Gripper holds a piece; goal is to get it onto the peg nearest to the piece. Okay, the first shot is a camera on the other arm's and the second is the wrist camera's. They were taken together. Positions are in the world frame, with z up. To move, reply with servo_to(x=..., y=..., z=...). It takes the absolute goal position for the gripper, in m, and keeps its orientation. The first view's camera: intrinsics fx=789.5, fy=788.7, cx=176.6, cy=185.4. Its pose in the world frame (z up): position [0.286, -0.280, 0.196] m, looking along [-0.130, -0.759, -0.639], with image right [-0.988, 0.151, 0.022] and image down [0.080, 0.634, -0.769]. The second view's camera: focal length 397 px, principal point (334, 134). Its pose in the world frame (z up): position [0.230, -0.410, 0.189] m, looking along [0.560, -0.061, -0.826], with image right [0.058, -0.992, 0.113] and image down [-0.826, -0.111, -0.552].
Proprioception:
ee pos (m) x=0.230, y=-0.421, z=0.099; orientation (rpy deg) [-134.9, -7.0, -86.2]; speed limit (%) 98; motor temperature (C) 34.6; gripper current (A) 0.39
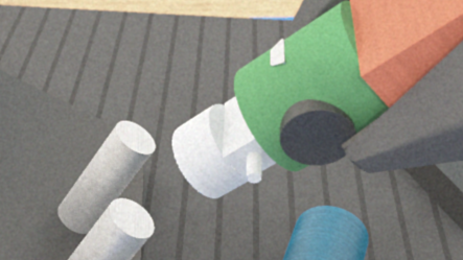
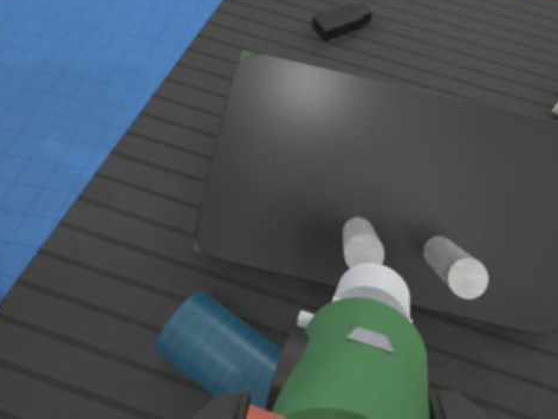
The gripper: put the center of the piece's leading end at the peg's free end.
servo_to(x=0.247, y=-0.421, z=0.082)
